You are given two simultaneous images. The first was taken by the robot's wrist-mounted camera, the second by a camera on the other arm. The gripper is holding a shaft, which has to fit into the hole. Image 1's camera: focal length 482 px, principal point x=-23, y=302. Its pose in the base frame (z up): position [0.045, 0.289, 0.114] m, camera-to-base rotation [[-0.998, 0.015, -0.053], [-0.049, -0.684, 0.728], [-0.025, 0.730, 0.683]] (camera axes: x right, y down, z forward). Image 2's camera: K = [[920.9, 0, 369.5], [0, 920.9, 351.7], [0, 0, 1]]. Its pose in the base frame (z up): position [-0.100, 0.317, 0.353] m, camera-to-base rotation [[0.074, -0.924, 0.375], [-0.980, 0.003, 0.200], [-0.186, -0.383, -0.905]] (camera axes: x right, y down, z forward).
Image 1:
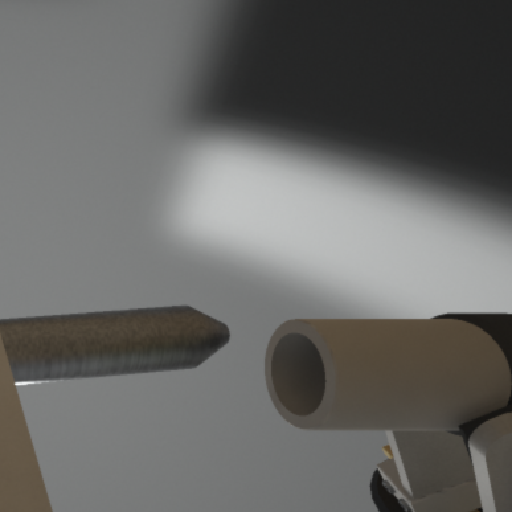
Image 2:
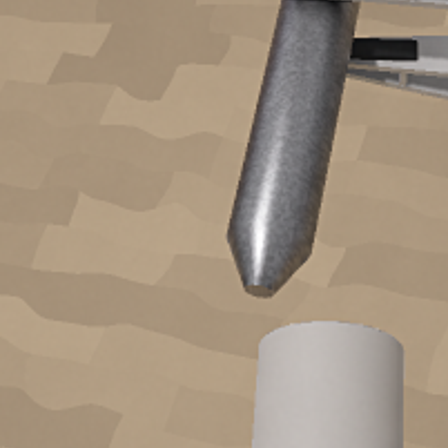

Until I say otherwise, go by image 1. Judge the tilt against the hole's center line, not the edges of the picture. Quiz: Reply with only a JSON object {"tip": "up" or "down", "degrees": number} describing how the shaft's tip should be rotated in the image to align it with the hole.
{"tip": "down", "degrees": 5}
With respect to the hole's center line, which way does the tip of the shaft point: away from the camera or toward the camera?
Away
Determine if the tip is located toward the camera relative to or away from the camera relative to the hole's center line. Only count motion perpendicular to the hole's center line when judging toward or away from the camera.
Away
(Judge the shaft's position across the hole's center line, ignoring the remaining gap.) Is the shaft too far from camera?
Yes
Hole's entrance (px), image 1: x=296, y=373
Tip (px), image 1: x=223, y=333
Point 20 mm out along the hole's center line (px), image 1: x=212, y=373
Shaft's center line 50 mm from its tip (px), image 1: x=36, y=349
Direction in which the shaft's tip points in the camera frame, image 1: [0.99, -0.07, 0.11]
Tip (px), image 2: x=259, y=291
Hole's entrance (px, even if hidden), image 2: x=331, y=348
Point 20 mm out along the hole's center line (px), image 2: x=335, y=250
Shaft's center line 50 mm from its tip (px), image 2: x=305, y=74
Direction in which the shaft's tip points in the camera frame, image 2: [-0.15, 0.92, -0.35]
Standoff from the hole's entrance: 11.8 mm
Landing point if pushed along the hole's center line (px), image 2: x=254, y=350
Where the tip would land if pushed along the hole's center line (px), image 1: x=268, y=333
